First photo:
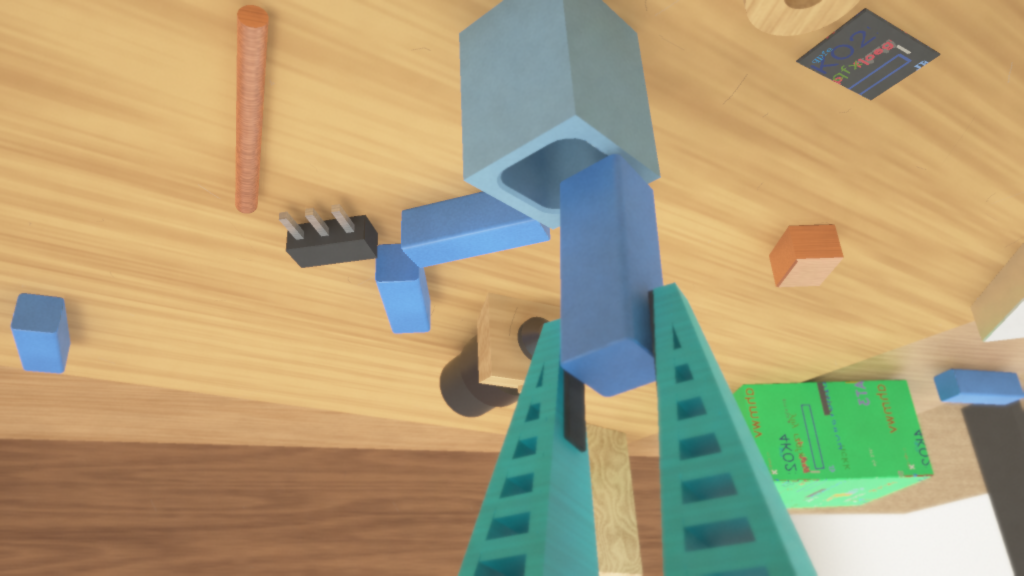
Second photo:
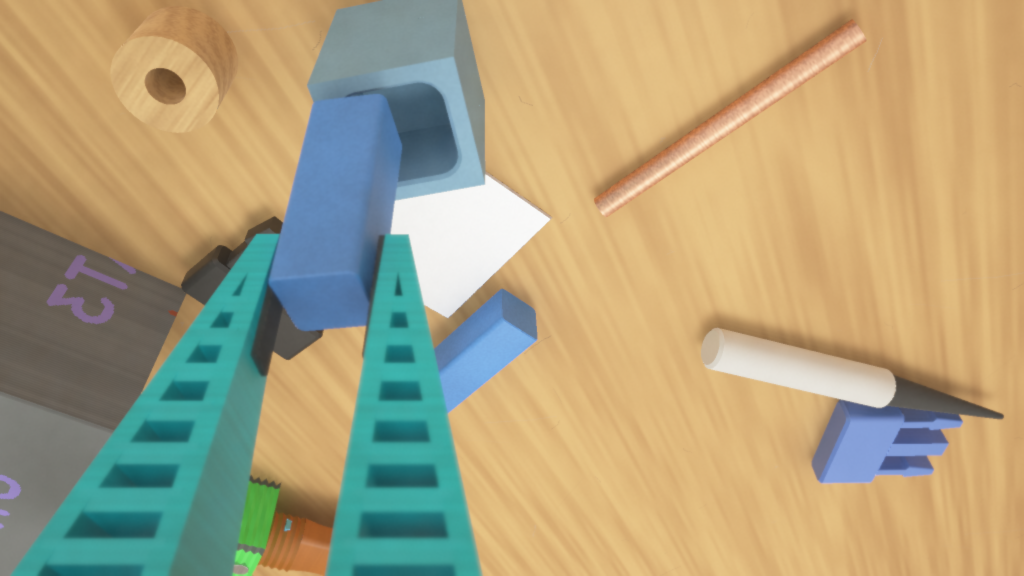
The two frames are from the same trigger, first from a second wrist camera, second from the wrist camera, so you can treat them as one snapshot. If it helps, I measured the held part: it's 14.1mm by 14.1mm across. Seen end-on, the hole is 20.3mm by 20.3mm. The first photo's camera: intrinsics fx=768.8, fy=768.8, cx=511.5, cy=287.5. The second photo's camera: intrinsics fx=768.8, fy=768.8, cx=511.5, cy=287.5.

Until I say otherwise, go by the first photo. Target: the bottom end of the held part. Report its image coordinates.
(606, 187)
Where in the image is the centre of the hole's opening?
(563, 179)
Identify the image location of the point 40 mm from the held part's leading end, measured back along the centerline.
(616, 360)
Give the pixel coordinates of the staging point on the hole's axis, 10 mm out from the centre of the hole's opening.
(567, 222)
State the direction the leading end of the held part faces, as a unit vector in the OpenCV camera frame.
[0.03, -0.79, 0.61]
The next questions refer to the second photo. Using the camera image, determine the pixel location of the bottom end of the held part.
(358, 126)
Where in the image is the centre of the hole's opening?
(400, 137)
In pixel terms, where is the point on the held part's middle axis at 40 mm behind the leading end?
(327, 293)
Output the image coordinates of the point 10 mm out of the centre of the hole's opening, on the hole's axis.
(396, 164)
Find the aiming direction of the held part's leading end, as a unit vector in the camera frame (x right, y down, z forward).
[0.00, -0.79, 0.61]
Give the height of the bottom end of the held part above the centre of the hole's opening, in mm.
2.8 mm
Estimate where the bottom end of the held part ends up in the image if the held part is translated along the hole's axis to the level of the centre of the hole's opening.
(360, 119)
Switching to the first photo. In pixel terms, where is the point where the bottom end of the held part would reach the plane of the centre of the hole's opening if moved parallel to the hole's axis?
(605, 176)
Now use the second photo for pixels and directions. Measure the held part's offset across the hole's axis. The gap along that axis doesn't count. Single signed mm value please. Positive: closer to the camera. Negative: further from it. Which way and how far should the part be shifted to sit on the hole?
-1.8
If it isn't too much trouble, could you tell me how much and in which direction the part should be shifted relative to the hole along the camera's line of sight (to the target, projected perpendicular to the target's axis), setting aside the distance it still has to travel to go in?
1.8 mm away from the camera
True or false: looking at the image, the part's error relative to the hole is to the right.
False
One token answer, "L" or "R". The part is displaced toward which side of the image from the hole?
L
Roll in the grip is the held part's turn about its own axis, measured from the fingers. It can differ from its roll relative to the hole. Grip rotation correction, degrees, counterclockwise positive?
-7.9°
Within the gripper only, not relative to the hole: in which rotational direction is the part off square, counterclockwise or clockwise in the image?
Counterclockwise
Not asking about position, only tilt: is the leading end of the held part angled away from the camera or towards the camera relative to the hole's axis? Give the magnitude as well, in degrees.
Towards, 12.2°
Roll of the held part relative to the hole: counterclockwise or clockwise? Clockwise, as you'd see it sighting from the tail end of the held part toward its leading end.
Clockwise
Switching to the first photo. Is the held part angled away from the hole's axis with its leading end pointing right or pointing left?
Right
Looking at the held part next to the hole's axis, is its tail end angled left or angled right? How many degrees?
Left, 3.2°
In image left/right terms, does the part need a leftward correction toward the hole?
Yes
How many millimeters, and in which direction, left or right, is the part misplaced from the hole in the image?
8.4 mm, right
